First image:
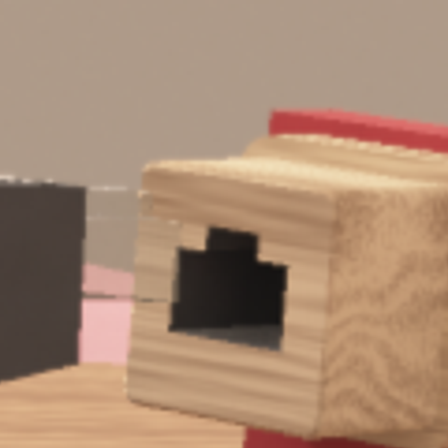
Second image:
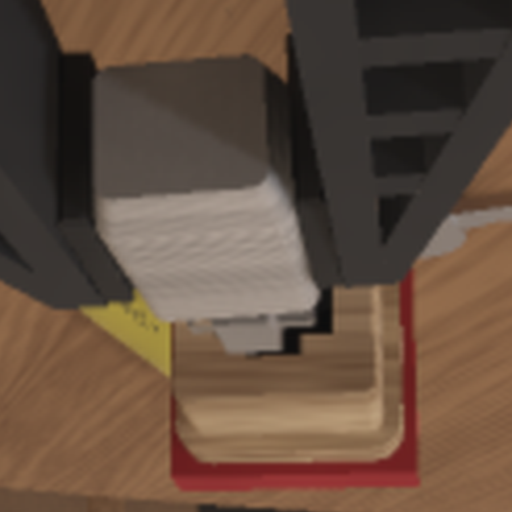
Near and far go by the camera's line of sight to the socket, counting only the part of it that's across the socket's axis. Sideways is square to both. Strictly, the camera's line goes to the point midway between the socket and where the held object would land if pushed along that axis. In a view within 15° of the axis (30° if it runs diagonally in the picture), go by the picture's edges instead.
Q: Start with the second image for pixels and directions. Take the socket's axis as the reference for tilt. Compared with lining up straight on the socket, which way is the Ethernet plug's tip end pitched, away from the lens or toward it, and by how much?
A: Away from the lens, 3°
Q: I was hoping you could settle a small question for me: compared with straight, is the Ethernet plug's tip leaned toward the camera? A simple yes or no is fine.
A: No
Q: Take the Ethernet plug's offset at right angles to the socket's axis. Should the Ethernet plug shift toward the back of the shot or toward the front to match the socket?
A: Toward the back
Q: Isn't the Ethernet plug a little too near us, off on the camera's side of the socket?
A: Yes
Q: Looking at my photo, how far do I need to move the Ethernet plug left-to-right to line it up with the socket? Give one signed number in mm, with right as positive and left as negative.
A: +1.8 mm
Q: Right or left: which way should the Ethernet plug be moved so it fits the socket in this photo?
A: right
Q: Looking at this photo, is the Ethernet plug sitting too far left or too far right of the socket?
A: It's sitting too far left.
